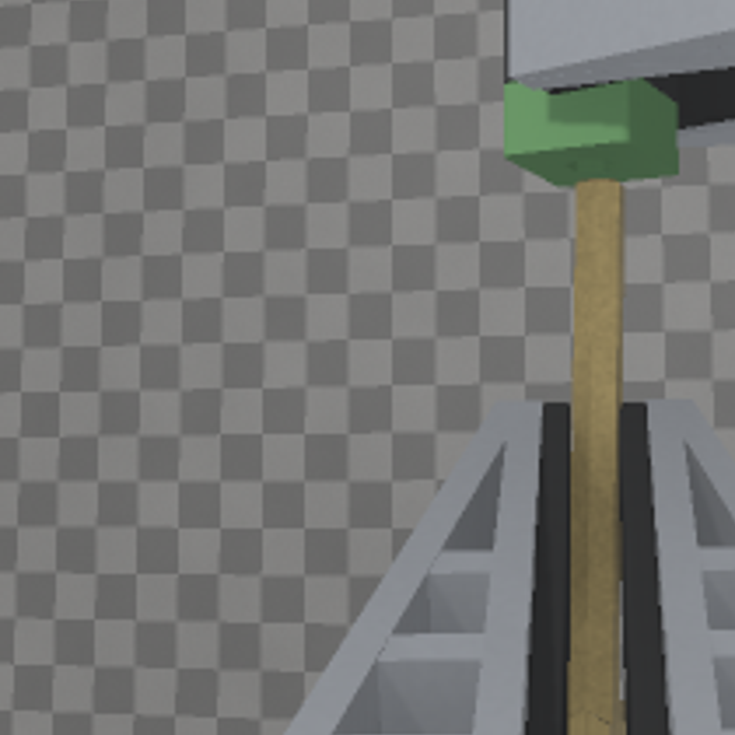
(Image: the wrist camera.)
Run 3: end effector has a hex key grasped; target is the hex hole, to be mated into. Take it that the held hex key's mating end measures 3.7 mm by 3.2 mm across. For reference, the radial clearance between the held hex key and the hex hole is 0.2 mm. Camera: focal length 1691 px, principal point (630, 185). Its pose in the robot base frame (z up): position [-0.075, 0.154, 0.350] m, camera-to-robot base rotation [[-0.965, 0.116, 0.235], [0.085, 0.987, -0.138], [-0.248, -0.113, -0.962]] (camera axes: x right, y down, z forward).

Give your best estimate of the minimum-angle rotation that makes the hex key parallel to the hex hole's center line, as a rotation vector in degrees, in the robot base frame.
[1, 0, 1]

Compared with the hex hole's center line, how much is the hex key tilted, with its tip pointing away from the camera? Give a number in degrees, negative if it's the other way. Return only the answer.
-1

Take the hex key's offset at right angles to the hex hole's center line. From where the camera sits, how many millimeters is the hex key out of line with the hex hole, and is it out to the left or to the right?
0.6 mm, to the right

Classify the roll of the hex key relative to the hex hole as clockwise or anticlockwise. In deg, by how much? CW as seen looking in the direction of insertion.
Can't tell exactly from this view: probably between 16 deg clockwise and 16 deg anticlockwise. A closer look or another angle would help.

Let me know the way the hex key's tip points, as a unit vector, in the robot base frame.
[-0.07, -0.99, -0.11]

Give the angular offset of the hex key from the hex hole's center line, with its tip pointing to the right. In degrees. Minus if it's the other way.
1

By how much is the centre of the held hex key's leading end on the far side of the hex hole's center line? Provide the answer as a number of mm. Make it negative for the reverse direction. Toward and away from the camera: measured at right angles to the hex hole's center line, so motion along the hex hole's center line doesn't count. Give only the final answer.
-1.0

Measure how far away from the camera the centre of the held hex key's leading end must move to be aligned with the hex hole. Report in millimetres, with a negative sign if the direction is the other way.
1.0

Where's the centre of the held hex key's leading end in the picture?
(600, 182)

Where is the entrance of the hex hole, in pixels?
(592, 165)

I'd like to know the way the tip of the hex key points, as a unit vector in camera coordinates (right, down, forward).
[0.01, -0.97, 0.23]

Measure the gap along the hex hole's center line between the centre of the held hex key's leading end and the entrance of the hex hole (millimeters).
1.6 mm

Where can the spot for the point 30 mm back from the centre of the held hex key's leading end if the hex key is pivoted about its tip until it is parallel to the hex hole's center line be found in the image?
(602, 599)

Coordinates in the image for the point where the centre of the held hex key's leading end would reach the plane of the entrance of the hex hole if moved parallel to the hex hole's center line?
(600, 162)
